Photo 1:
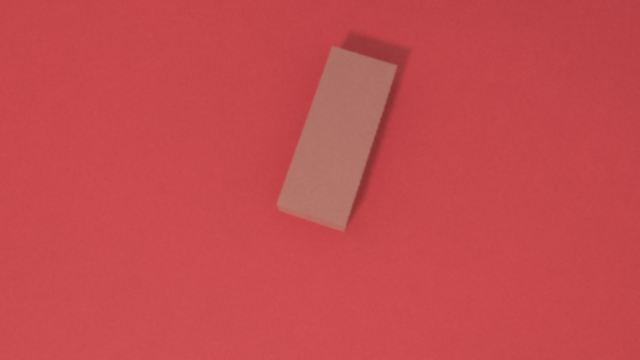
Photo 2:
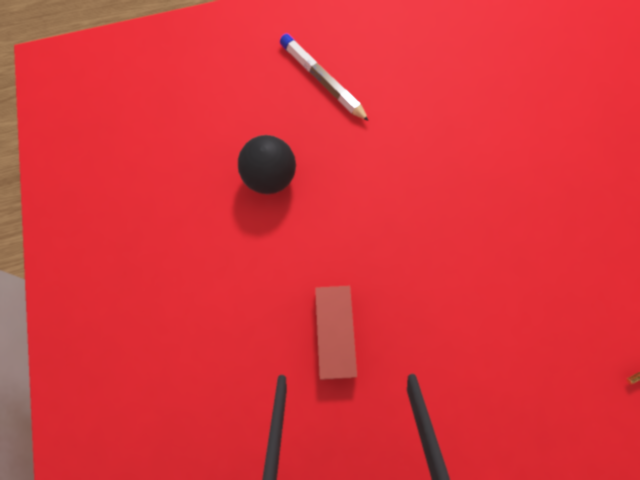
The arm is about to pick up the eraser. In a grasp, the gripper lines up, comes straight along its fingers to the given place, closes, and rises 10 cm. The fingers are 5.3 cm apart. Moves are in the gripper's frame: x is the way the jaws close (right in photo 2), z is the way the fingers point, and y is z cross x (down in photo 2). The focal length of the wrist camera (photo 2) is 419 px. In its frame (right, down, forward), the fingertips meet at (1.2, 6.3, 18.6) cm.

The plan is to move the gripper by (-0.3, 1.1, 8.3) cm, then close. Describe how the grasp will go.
It's held firmly, and lifts cleanly.

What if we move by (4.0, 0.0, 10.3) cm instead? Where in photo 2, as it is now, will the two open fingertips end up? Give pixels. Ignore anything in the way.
(357, 281) and (436, 280)

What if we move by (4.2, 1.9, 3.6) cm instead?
(370, 367) and (469, 366)

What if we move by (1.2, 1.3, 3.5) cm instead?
(315, 358) and (414, 358)

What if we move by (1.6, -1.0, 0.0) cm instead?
(321, 363) and (443, 362)

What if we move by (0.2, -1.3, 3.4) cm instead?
(294, 317) and (398, 316)

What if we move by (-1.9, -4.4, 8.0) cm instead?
(262, 231) and (352, 230)

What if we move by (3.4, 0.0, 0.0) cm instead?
(364, 382) and (484, 381)
